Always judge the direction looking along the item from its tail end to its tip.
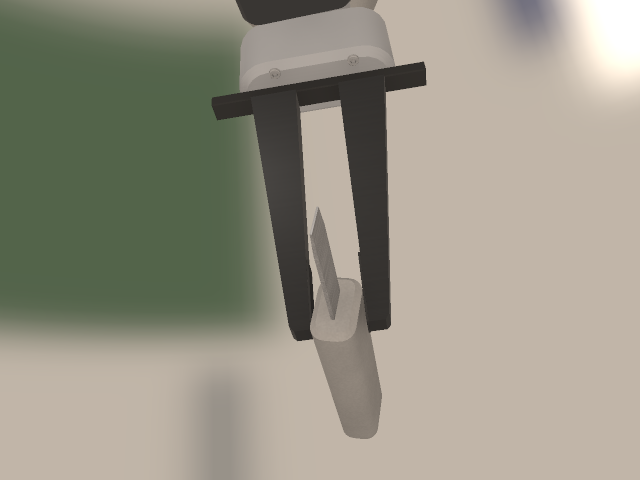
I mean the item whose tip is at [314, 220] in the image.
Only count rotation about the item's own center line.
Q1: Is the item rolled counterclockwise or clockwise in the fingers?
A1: counterclockwise
